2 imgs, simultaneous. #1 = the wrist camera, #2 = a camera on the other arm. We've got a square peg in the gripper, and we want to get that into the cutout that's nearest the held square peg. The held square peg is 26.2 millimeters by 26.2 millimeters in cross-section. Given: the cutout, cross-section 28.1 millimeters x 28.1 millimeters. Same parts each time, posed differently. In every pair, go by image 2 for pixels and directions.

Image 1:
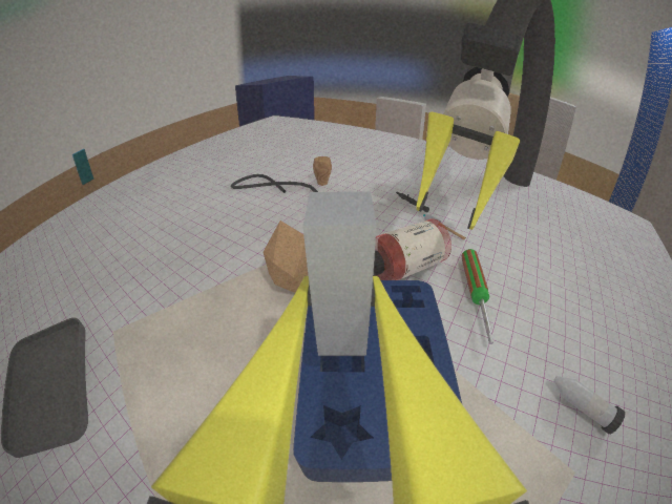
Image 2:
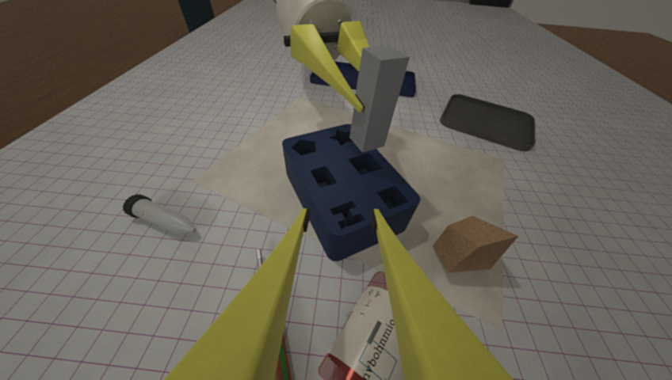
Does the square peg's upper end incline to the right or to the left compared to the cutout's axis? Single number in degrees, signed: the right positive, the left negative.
1

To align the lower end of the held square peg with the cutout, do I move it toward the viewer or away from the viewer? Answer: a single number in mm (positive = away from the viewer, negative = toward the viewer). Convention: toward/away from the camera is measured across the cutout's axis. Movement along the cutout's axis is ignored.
-4.2

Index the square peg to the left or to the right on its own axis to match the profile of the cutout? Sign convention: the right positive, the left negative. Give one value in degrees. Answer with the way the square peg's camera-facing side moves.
0

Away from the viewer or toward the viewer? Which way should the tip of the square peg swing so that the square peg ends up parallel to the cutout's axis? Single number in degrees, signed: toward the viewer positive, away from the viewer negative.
-1
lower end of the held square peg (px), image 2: (366, 141)

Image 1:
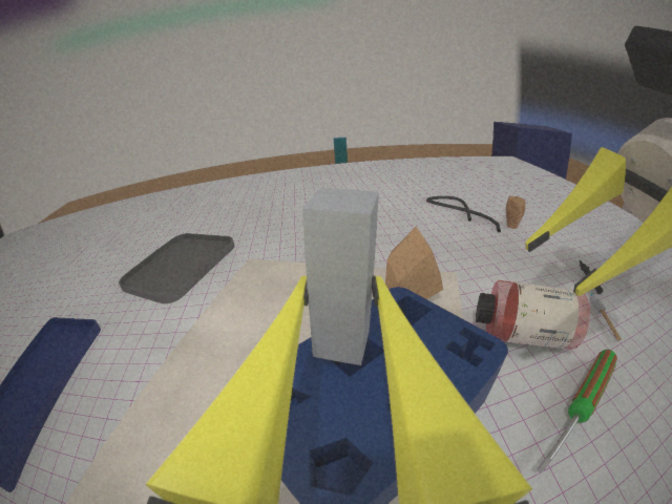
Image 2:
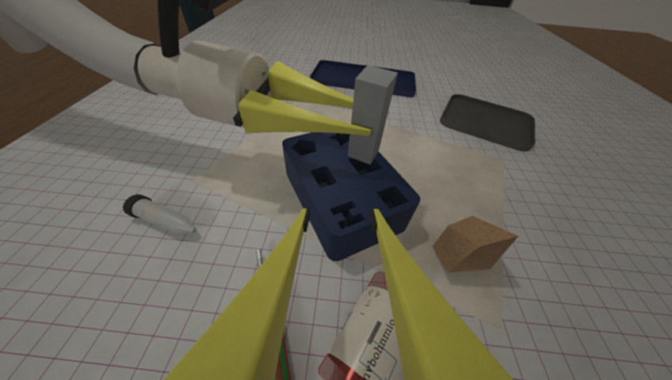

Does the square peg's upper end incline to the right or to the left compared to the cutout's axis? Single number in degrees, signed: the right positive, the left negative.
0

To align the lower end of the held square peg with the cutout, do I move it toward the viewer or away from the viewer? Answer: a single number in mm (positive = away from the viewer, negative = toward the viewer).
-5.2

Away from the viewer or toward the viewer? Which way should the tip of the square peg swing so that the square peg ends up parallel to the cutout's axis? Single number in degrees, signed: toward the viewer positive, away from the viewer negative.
4
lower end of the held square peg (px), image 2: (363, 152)

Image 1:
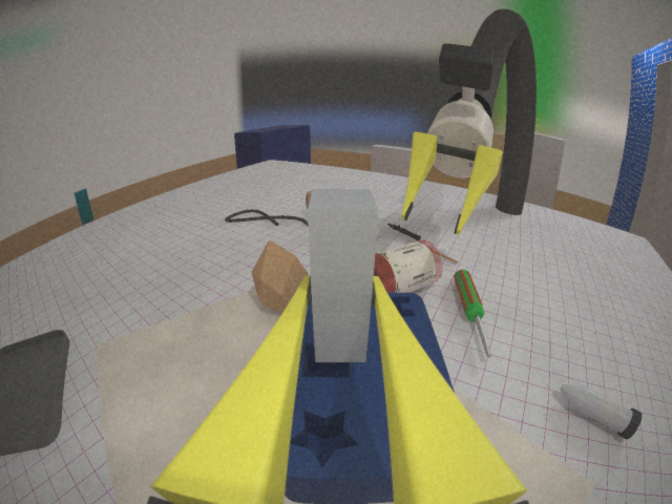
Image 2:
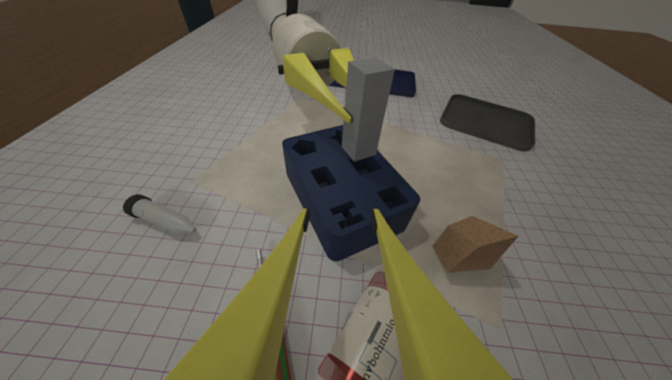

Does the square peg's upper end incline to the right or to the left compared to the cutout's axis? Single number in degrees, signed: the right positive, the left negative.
-1

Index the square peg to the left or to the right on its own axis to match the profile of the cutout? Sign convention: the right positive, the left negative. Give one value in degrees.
-1

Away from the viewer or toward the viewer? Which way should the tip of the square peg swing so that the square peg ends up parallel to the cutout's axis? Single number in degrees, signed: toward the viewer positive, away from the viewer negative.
0
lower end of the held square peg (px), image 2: (358, 150)
